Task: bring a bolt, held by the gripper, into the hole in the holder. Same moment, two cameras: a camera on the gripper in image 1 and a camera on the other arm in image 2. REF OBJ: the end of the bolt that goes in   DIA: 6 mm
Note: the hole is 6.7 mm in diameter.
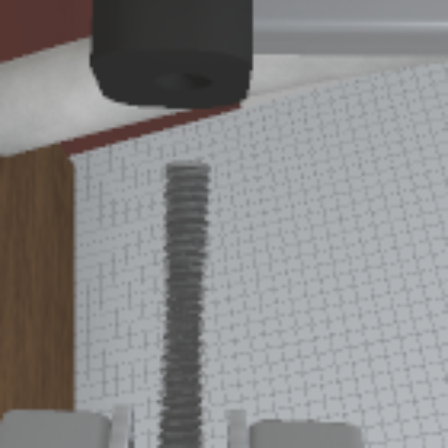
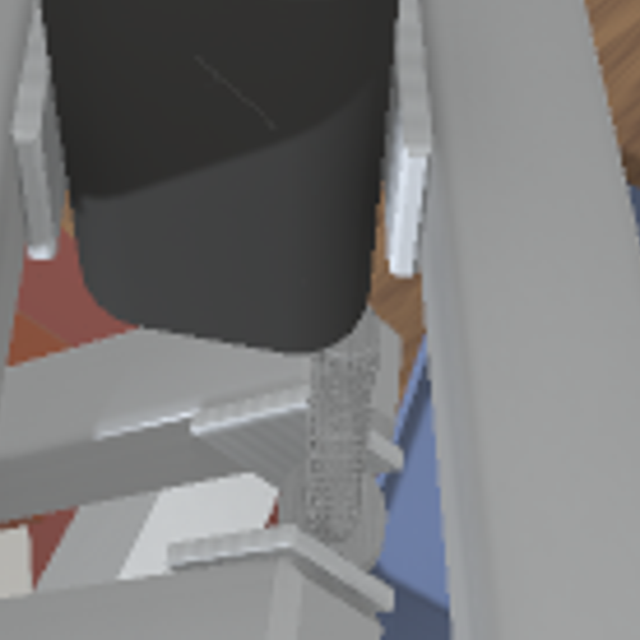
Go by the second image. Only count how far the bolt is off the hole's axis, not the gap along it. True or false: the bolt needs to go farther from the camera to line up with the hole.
True
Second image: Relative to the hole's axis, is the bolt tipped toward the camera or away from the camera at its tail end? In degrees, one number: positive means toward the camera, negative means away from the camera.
0
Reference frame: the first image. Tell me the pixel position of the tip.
x=187, y=165
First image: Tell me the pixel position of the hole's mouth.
x=183, y=81
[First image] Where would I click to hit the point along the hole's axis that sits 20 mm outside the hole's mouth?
x=178, y=256
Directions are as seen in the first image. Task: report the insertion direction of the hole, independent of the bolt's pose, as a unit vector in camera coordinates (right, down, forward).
[0.03, -0.99, 0.16]
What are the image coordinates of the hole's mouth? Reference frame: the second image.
x=222, y=252
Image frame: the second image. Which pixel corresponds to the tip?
x=347, y=325
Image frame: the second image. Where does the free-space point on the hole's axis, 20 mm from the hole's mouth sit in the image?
x=225, y=363
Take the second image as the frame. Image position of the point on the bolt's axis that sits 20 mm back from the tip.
x=338, y=427
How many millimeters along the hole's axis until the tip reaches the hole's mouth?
7.7 mm
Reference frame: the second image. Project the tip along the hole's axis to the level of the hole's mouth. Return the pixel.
x=350, y=280
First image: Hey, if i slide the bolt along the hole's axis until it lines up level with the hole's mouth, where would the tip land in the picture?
x=189, y=105
